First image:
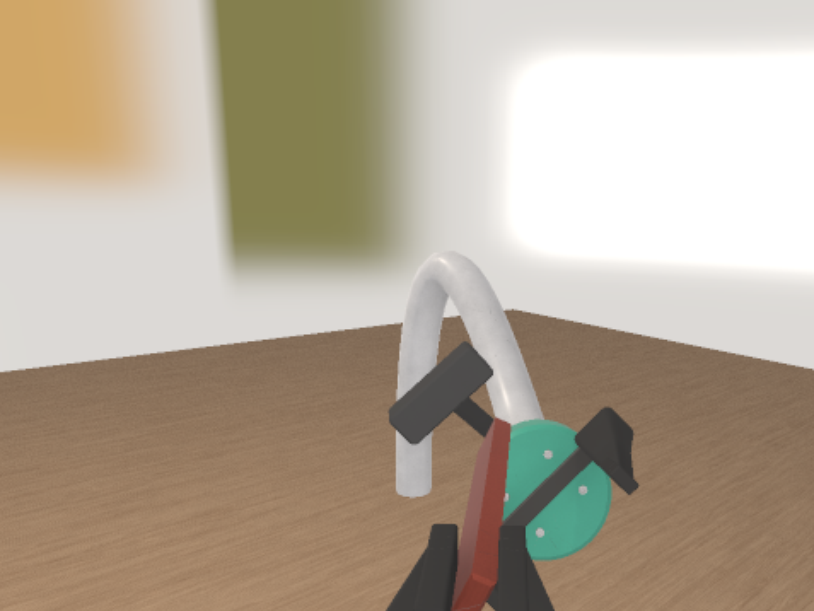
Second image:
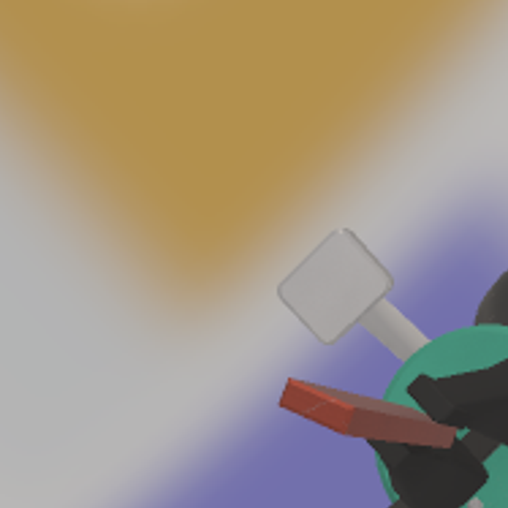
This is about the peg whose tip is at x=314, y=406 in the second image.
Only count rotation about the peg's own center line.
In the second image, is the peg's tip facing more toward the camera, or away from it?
toward

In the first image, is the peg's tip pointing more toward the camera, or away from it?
away

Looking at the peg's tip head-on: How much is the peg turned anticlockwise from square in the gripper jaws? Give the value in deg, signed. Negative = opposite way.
23
